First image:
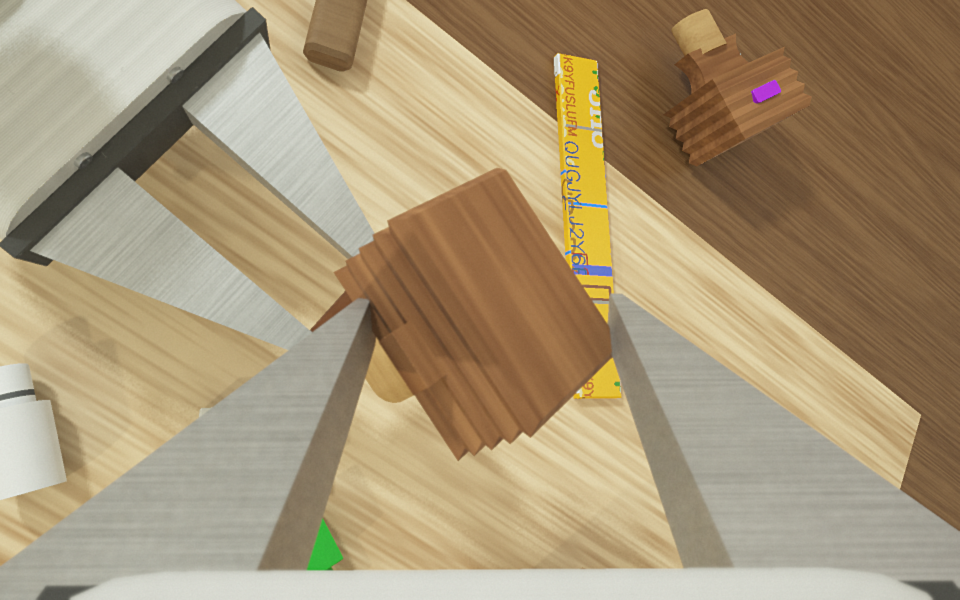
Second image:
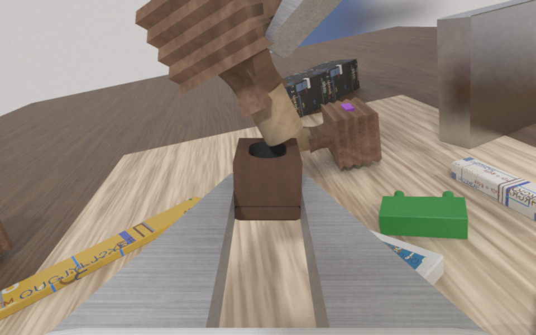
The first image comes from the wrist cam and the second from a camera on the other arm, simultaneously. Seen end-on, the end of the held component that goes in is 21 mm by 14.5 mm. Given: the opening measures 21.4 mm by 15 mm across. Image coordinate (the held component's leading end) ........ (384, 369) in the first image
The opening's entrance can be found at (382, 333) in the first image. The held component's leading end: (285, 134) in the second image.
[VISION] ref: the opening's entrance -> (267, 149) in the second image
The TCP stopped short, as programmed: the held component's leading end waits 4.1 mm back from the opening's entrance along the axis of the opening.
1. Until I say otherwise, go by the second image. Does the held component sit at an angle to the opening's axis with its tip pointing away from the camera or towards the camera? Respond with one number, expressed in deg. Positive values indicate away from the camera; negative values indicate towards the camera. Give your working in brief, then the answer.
If it were straight, the held component would be seen about 74° from end-on
It's seen about 77° from end-on
Its tail end leans 77 - 74 = 3° away from the camera, so its tip points towards the camera
=> -3

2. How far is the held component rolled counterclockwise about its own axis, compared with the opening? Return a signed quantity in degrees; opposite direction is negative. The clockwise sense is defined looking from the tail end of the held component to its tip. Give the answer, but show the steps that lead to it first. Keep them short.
Across its tip, its midline runs from (271, 140) to (300, 128)
Matched to the opening, that would run from (270, 142) to (300, 126)
So it's rolled about 17° clockwise
=> -17

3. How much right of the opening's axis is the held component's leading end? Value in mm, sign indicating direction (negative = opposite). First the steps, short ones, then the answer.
Tip at (285, 134), opening at (267, 149)
Gap along the axis ≈ 4.1 mm
Pushed straight in, it lands at (285, 144)
Its miss has a component of 17.6 px right
Scale that way ≈ 2.48 px/mm
Offset = 17.6 / 2.48 = 7.1 mm
=> 7.1

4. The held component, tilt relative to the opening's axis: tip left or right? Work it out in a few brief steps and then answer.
Tip at (285, 134)
50 mm back along its center line: (224, 19)
If it were straight, that would be at (287, 1)
The difference has a component of 63.9 px left
At about 2.72 px/mm, that's 63.9 / 2.72 = 23.5 mm
Its tail end leans asin(23.5 / 50) = 28° that way, so its tip points right
=> Right

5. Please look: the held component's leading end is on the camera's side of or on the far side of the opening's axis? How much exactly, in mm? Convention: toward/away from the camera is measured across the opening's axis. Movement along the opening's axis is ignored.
6.8 mm to the far side

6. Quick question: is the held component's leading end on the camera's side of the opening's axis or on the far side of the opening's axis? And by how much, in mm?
6.8 mm to the far side
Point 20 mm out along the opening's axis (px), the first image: (391, 335)
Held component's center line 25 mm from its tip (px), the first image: (429, 342)
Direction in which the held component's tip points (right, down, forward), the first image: [-0.56, 0.36, 0.74]
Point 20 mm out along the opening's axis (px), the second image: (267, 98)
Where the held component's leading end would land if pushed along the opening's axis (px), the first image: (382, 368)
